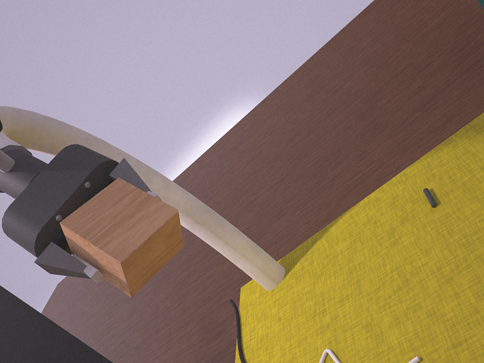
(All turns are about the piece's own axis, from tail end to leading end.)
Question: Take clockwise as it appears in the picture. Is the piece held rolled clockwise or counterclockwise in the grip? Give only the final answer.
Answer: Clockwise
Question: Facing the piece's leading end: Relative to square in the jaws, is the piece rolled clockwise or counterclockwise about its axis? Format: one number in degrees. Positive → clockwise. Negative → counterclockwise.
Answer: +17
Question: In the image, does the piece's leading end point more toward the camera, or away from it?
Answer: Toward
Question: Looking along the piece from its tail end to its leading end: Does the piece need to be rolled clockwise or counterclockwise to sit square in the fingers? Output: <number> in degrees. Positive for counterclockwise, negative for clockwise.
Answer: -17
